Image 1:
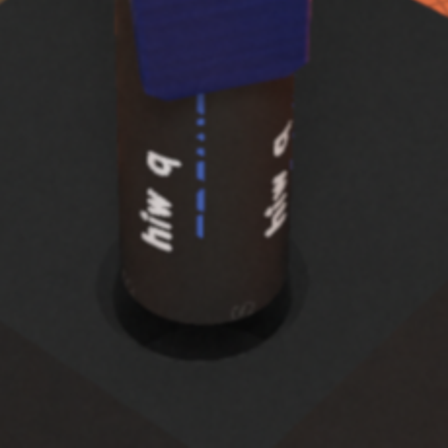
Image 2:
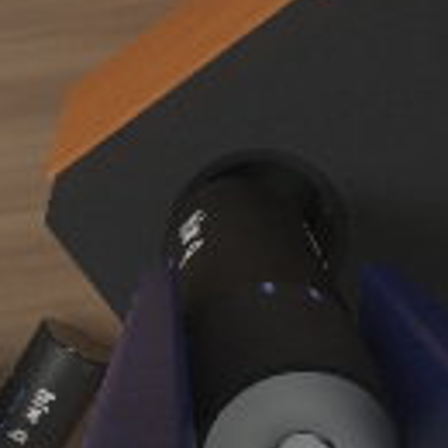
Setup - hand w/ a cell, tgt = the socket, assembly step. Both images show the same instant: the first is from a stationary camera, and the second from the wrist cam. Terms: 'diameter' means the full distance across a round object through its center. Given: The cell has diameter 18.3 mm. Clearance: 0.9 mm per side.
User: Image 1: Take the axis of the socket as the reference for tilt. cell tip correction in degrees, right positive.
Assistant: 2
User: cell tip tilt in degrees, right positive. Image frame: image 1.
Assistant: -2
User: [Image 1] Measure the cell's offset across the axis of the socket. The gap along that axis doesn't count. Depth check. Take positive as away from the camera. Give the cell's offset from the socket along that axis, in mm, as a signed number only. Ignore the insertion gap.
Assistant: -3
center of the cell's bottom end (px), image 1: (204, 264)
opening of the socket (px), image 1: (202, 281)
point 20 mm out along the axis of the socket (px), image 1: (197, 149)
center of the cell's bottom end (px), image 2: (235, 248)
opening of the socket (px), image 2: (258, 239)
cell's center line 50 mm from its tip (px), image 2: (280, 397)
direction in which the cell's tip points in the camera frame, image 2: [-0.02, -0.35, 0.93]
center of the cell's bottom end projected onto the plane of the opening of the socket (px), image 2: (231, 236)
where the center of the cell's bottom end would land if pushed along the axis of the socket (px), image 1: (205, 304)
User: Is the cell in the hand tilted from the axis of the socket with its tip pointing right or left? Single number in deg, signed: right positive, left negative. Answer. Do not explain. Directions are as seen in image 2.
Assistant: -1
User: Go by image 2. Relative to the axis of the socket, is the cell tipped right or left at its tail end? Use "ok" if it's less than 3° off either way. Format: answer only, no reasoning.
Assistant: ok
